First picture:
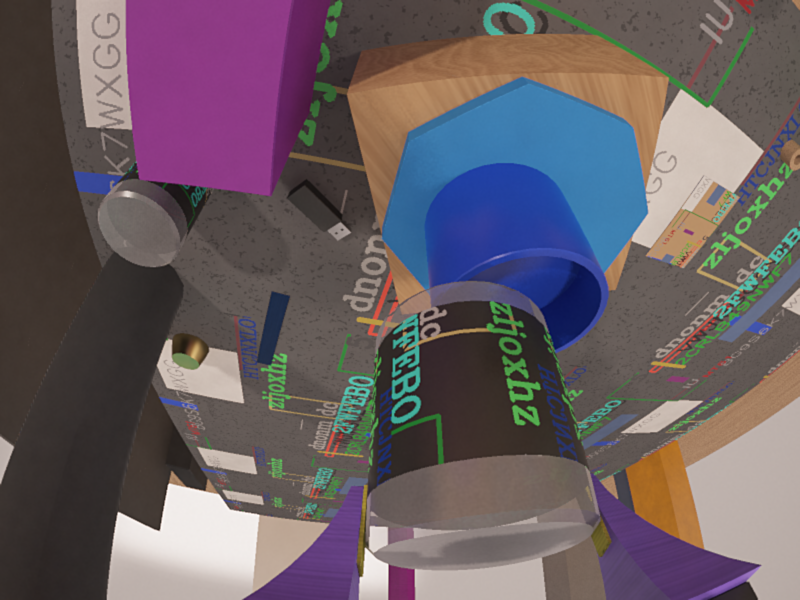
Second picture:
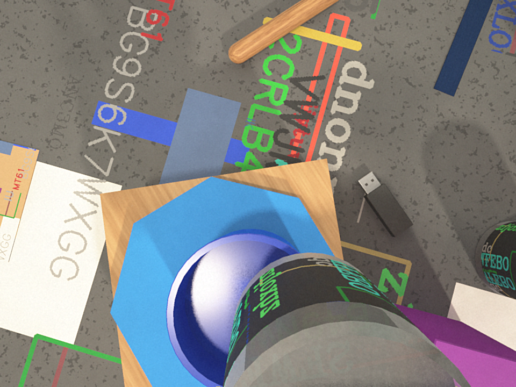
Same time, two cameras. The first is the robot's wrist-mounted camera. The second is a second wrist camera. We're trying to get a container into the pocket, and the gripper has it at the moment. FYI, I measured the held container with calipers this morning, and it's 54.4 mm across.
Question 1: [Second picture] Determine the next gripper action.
Swing the container's back end 7° up in the image, pivoting on its leading end. Move the container 23.1 mm left. Then slide it straight in.
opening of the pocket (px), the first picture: [523, 317]
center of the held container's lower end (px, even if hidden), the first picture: [461, 342]
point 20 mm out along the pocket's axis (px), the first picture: [535, 366]
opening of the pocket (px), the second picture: [246, 314]
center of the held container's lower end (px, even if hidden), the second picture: [308, 325]
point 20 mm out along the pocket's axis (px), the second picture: [243, 329]
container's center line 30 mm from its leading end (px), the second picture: [322, 368]
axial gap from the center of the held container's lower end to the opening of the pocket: 10.7 mm
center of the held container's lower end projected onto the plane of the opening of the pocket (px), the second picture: [305, 317]
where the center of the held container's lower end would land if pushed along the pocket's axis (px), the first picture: [458, 316]
